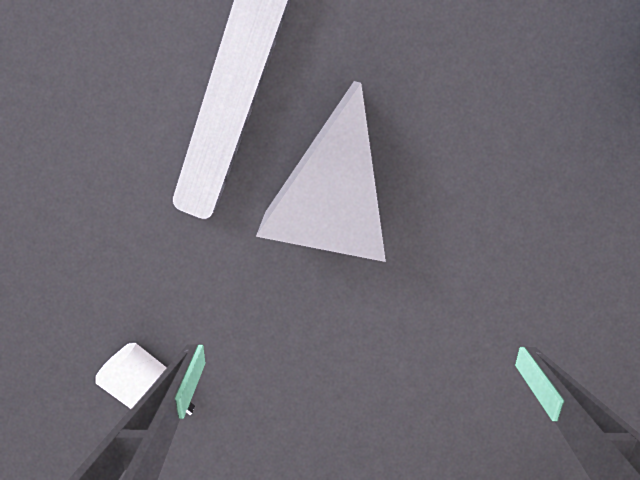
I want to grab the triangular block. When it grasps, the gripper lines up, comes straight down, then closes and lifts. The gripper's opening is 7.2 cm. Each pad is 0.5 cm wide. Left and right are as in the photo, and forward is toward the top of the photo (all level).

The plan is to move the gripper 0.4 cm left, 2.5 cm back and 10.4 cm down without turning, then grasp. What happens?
The fingers miss it, and close on air.

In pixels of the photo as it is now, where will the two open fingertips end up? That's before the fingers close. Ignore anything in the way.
(257, 258) and (403, 259)

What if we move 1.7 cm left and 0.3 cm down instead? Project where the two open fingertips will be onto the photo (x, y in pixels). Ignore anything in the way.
(137, 345) and (440, 347)

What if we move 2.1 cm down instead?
(224, 304) and (482, 306)
